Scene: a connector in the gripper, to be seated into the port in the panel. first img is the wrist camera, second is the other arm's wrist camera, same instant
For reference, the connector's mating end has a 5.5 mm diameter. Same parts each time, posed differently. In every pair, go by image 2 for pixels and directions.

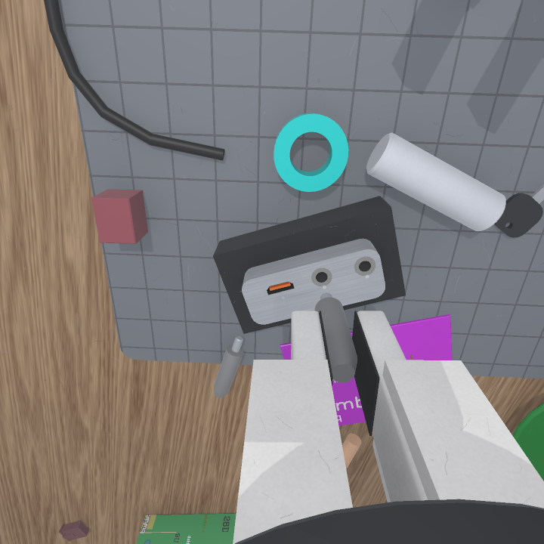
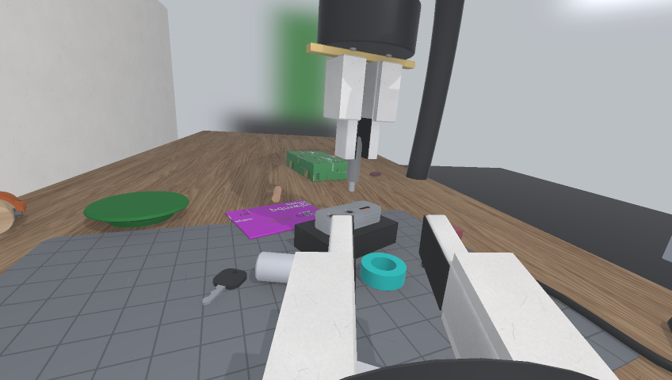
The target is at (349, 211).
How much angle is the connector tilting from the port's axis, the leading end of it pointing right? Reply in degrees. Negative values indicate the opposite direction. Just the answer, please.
0

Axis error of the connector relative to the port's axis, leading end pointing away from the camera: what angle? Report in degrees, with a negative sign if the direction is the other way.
0

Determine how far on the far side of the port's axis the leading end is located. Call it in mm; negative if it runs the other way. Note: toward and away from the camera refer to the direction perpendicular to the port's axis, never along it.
0.0

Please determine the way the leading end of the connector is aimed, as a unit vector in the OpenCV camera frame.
[-0.07, 0.96, 0.27]

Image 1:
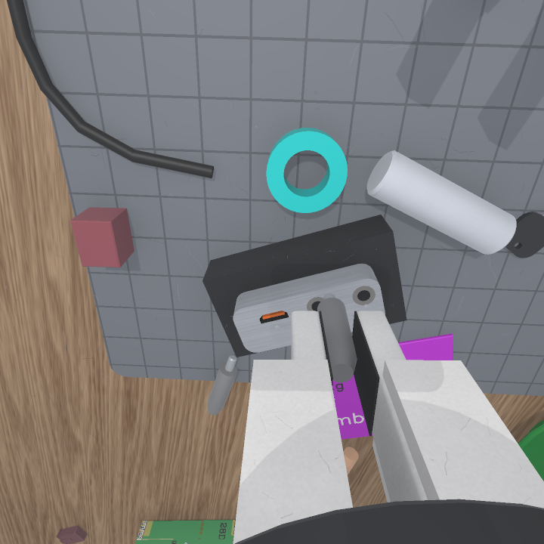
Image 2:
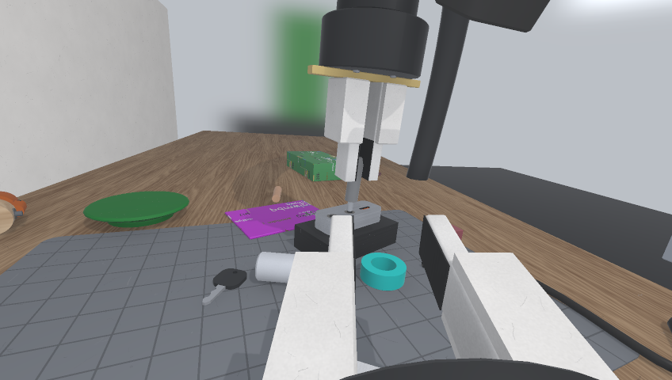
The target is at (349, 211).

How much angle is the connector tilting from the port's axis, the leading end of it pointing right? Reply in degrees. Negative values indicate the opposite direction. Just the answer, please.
-4

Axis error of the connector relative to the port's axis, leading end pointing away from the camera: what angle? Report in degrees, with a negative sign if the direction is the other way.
2

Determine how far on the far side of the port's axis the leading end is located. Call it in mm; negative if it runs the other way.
-8.9

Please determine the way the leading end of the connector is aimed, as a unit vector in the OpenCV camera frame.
[-0.13, 0.94, 0.31]

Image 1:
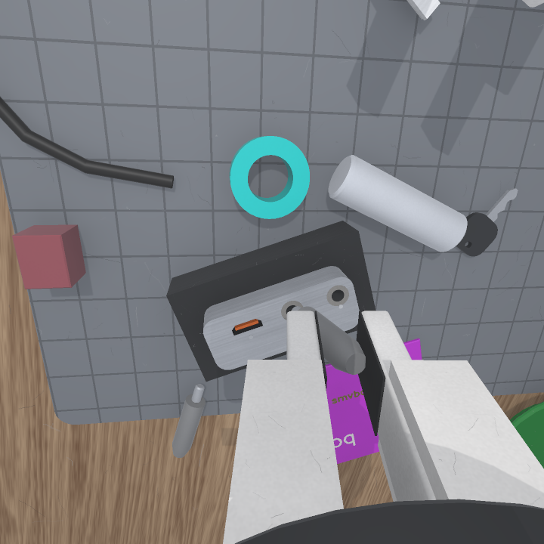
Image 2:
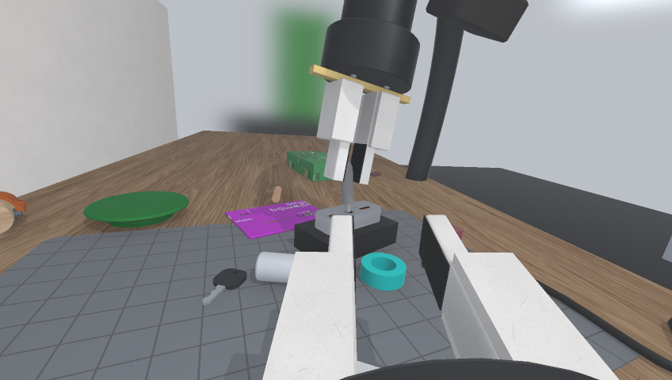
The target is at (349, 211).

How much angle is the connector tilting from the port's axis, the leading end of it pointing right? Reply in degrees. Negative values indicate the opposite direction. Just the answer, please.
7

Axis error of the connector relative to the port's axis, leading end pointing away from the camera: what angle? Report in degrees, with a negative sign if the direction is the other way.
10

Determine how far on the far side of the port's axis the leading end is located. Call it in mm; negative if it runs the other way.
-0.8

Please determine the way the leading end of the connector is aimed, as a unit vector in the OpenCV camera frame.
[0.06, 0.90, 0.43]

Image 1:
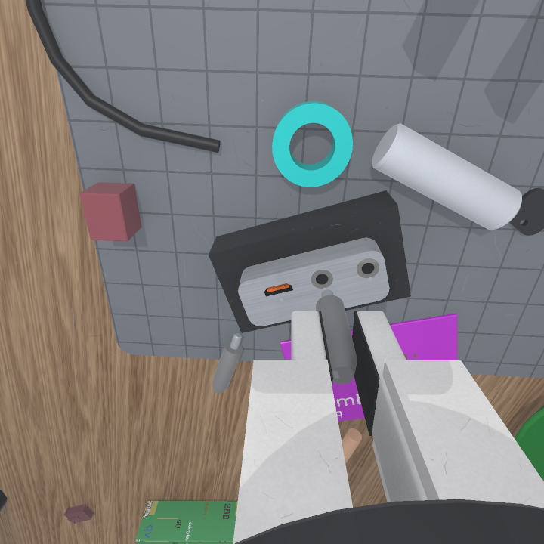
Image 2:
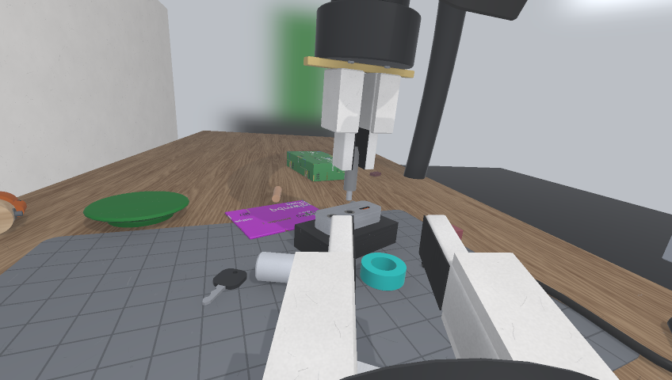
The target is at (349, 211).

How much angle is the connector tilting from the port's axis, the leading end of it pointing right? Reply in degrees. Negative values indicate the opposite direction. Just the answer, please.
0

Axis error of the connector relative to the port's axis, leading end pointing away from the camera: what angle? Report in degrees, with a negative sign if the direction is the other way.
1

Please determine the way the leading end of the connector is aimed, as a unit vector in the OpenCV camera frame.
[-0.07, 0.96, 0.28]

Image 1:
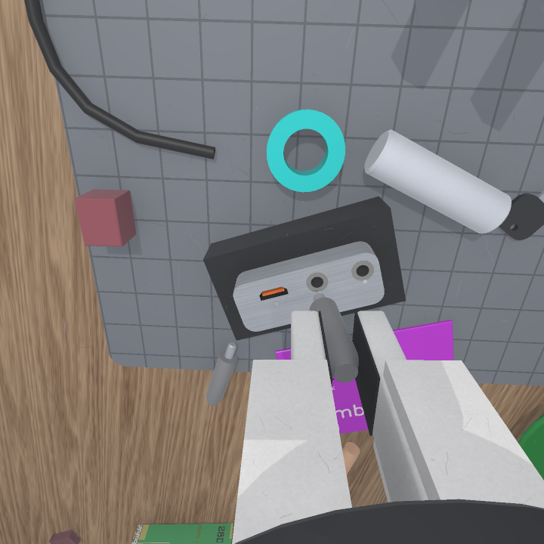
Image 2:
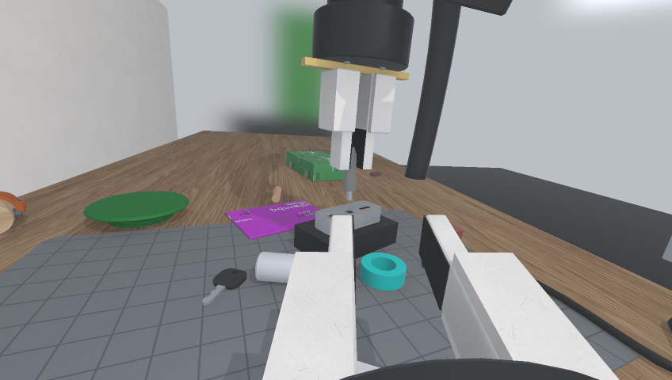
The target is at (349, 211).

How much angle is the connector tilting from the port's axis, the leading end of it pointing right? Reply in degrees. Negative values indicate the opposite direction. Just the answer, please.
4

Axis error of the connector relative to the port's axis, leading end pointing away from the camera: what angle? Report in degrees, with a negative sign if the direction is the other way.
2

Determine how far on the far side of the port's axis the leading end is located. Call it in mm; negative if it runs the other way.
1.9

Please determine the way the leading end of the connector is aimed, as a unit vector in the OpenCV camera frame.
[0.00, 0.95, 0.31]

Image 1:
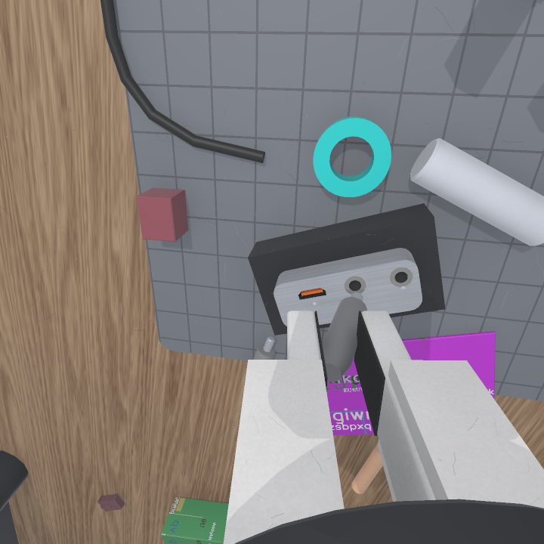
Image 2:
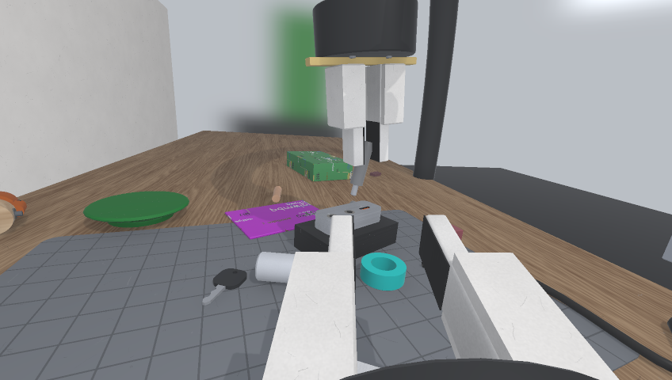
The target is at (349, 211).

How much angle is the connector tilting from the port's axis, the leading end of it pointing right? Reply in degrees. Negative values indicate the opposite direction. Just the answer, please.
-10

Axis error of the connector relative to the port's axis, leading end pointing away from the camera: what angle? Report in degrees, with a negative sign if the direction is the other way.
-7

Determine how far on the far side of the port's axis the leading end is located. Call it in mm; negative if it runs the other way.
-3.4

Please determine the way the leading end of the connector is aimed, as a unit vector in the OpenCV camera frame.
[-0.25, 0.95, 0.16]
